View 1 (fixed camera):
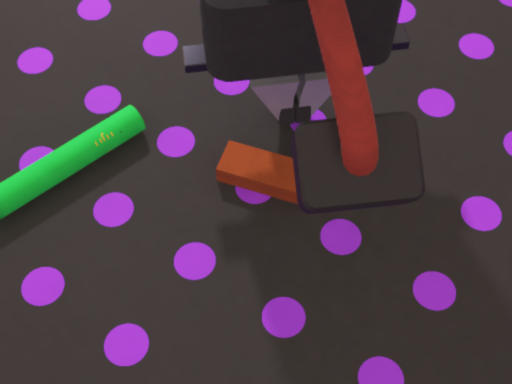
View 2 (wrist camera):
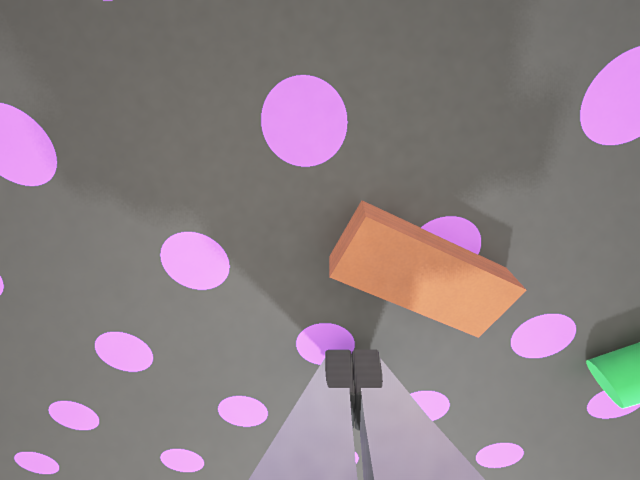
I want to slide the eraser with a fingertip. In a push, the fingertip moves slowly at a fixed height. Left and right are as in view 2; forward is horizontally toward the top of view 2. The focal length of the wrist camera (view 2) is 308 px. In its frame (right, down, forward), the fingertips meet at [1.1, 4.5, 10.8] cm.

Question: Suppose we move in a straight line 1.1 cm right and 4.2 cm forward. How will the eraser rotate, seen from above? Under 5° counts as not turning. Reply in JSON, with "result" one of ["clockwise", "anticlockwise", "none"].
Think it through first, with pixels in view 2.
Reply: The push goes from [351, 367] to [397, 268].
In view 2, it goes mostly up.
The center of mass is at [423, 272].
The push's line passes left of the center of mass.
Pushing up, left of the center of mass, turns it clockwise.
Answer: {"result": "clockwise"}

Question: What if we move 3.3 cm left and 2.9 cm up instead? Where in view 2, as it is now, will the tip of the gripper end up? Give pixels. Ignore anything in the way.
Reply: [236, 455]

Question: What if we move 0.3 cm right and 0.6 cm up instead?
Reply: [361, 382]

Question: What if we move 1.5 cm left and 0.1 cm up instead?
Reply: [309, 368]
